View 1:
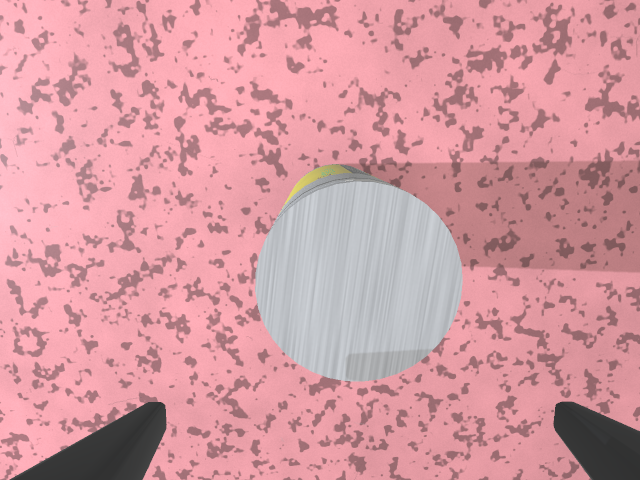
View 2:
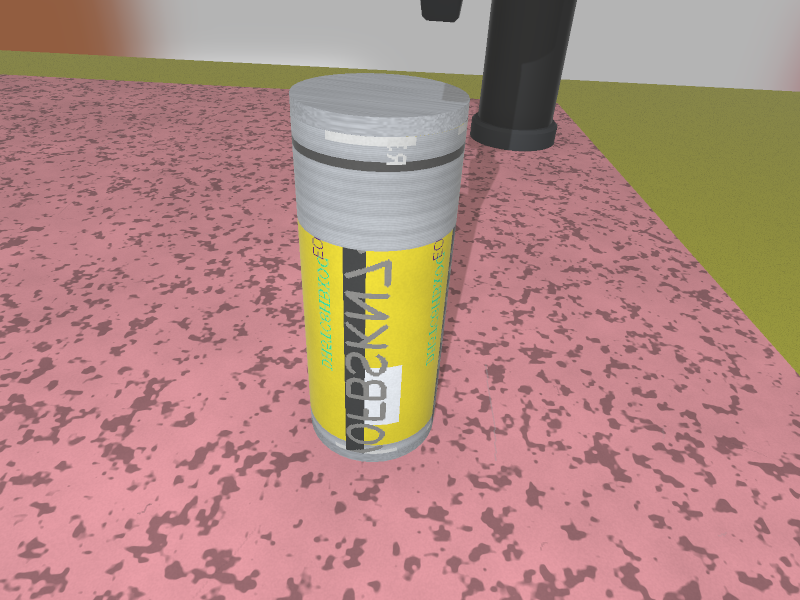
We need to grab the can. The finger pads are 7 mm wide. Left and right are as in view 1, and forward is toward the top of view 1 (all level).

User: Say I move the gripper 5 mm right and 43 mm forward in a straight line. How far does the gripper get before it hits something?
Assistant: All the way
